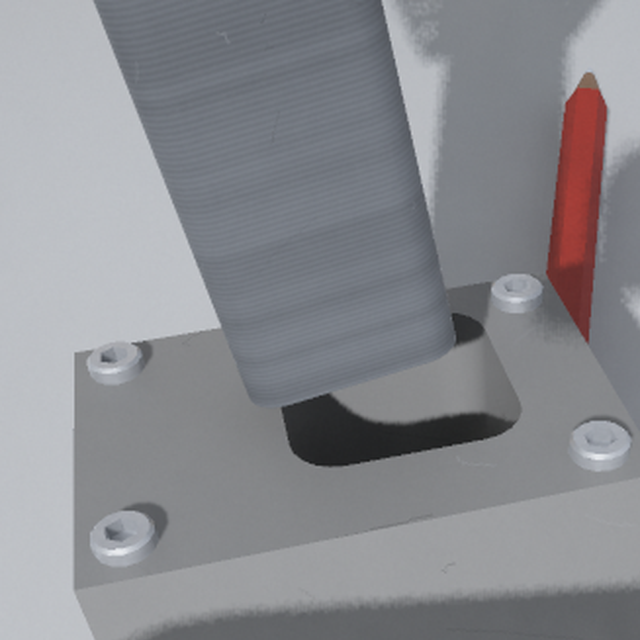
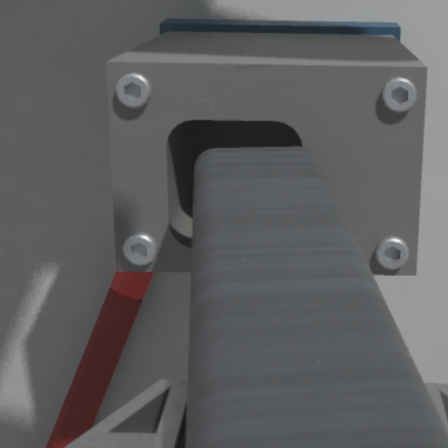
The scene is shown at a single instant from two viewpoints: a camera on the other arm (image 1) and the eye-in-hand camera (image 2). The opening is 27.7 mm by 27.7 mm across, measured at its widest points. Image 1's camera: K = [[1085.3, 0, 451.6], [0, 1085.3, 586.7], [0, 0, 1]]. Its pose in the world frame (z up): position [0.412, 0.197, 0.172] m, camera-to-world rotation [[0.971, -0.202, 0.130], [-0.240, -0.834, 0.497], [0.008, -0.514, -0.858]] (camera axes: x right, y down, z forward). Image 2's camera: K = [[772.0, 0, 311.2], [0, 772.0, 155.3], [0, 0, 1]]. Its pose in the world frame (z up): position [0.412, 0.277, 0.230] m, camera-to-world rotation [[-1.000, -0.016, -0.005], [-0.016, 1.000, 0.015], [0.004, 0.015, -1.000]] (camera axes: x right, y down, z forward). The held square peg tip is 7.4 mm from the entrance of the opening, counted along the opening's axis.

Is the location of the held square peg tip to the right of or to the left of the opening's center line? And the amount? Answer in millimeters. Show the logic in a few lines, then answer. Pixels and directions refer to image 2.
Tip at (257,206), opening at (234,186)
Gap along the axis ≈ 7.4 mm
Pushed straight in, it lands at (259,195)
Its miss has a component of 26.5 px to the right
Scale that way ≈ 4.86 px/mm
Offset = 26.5 / 4.86 = 5.5 mm
So: Right, 5.5 mm
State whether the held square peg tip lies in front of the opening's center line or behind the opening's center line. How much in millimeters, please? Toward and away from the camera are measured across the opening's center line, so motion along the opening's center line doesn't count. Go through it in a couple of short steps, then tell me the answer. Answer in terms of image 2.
Image 2: tip at (257,206), opening at (234,186)
Image 1: tip at (341,330), opening at (392,383)
Let g be the gap along the axis, d the offset away from image 2's camera, and s the offset to the right in image 2
s ≈ 5.5 mm
In image 2 it looks 2.4 mm out along the axis: 0.3 g + 0.95 d - 0.05 s = 2.4
In image 1 it looks 6.7 mm out along the axis: 0.82 g + 0.57 d + 0.07 s = 6.7
Solving: g = 7.4 mm, d = 0.5 mm
So: Behind, 0.5 mm
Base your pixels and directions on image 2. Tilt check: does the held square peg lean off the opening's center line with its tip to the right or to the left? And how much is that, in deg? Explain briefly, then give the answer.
Tip at (257,206)
50 mm back along its center line: (282,338)
If it were straight, that would be at (232,321)
The difference has a component of 53.1 px to the right
At about 7.38 px/mm, that's 53.1 / 7.38 = 7.2 mm
Its tail end leans asin(7.2 / 50) = 8° that way, so its tip points to the left
So: Left, 8°
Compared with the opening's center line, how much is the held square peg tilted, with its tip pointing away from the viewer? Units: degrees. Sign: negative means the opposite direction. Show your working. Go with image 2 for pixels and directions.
Tip at (257,206)
50 mm back along its center line: (282,338)
If it were straight, that would be at (232,321)
The difference has a component of 5.4 px away from the viewer
At about 6.77 px/mm, that's 5.4 / 6.77 = 0.8 mm
Its tail end leans asin(0.8 / 50) = 1° that way, so its tip points toward the viewer
So: -1
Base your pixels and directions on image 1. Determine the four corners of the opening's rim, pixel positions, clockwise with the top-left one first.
(266,342), (473,306), (533,430), (295,475)
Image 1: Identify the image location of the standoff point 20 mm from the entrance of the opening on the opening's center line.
(376,232)
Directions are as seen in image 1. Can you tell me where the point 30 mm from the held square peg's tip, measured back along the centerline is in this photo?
(261,69)
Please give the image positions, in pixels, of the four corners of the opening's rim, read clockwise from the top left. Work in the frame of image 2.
(165,119), (303,121), (301,250), (169,248)
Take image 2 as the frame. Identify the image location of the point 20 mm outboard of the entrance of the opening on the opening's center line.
(224,217)
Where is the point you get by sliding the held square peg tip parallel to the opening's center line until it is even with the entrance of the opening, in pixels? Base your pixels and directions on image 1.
(348,382)
